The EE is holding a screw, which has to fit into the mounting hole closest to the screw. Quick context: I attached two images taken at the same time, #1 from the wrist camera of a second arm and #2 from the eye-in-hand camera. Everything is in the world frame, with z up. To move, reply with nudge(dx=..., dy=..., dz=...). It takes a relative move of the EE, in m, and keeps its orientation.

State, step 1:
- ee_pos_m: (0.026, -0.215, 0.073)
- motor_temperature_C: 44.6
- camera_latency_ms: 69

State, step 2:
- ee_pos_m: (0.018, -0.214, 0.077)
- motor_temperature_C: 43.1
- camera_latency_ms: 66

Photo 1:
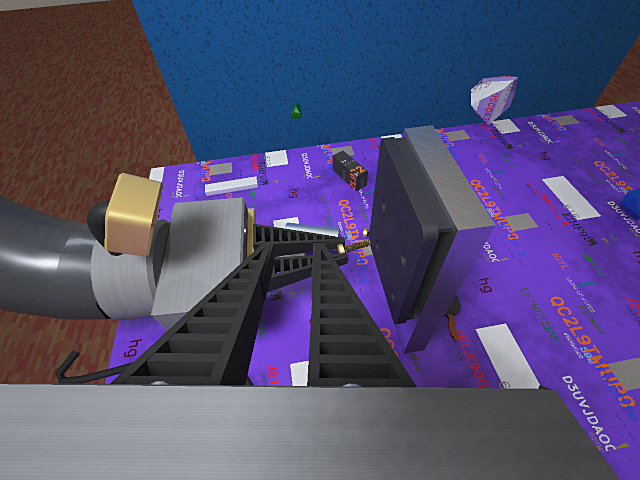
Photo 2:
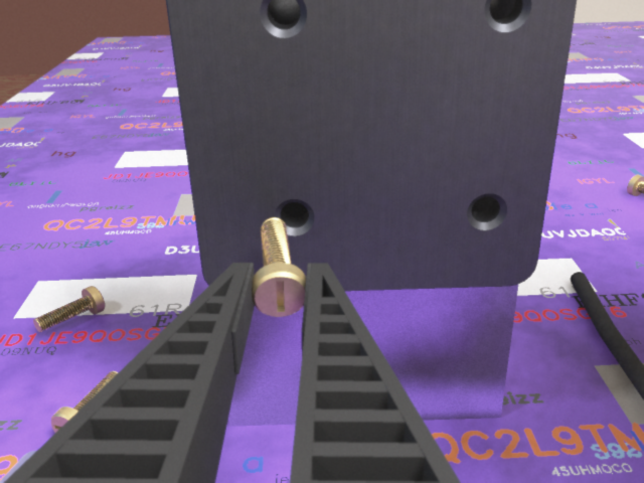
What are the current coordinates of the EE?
(0.018, -0.214, 0.077)
